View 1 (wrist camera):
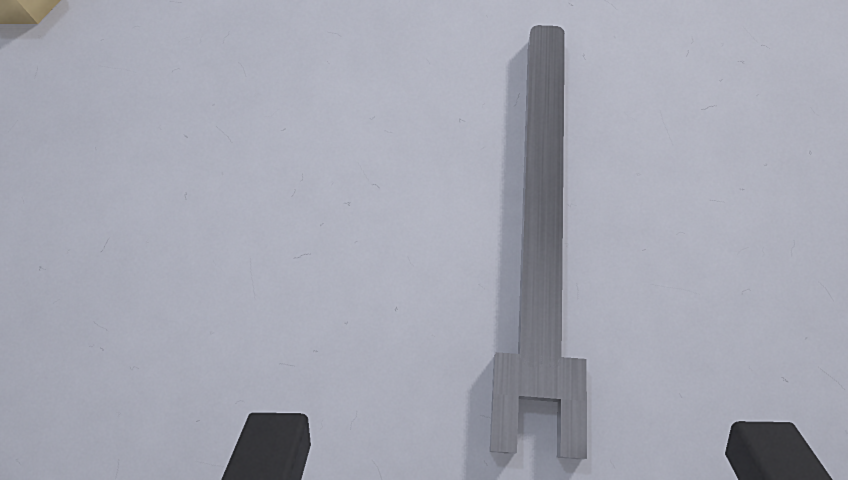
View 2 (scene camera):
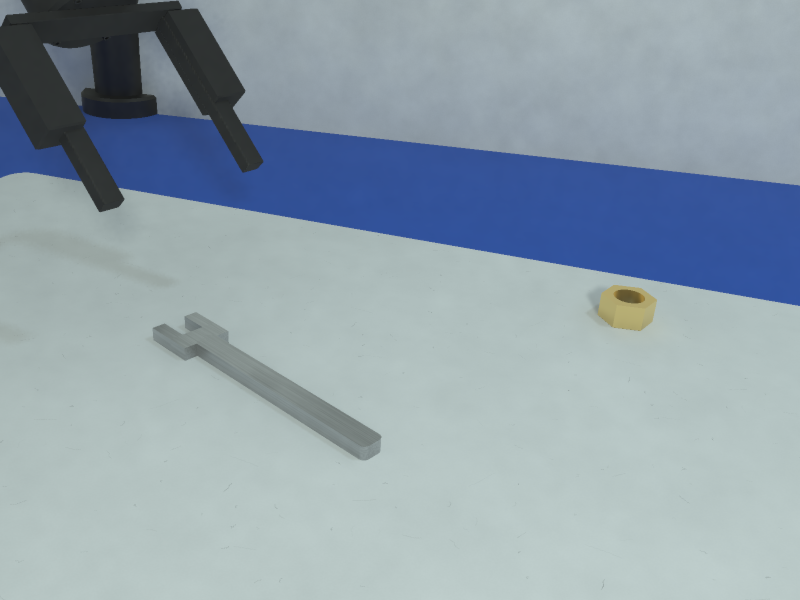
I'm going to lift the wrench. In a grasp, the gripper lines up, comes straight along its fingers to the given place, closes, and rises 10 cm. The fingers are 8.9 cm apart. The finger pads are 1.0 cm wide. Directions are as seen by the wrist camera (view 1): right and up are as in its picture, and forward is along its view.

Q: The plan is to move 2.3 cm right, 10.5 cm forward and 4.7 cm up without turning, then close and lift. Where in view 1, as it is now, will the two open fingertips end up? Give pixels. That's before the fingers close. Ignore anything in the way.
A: (420, 223) and (660, 225)

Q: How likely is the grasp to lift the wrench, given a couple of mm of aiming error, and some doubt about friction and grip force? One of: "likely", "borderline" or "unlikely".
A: likely

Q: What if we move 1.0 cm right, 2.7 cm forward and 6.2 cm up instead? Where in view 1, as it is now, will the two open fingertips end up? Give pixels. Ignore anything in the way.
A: (368, 158) and (720, 159)

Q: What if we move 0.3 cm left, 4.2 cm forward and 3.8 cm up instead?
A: (324, 251) and (646, 254)
